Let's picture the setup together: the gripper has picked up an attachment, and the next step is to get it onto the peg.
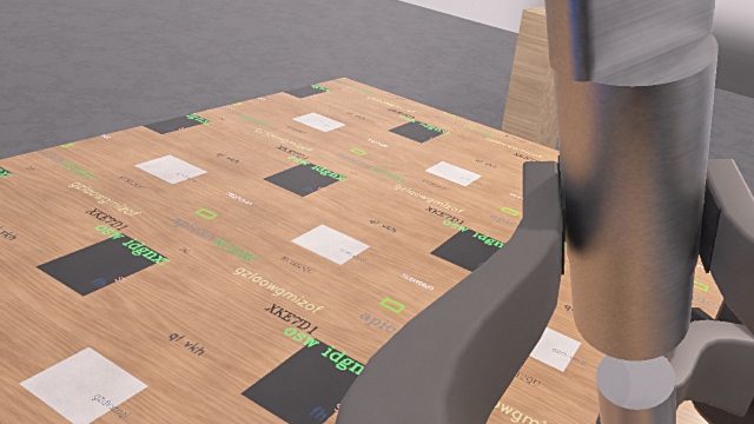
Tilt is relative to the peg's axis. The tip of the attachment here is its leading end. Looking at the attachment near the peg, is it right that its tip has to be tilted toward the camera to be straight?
Yes
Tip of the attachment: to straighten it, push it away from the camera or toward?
Toward
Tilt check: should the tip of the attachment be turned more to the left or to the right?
right
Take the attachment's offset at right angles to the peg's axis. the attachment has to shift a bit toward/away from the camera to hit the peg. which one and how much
away, 2 mm
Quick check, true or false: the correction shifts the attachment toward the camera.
False
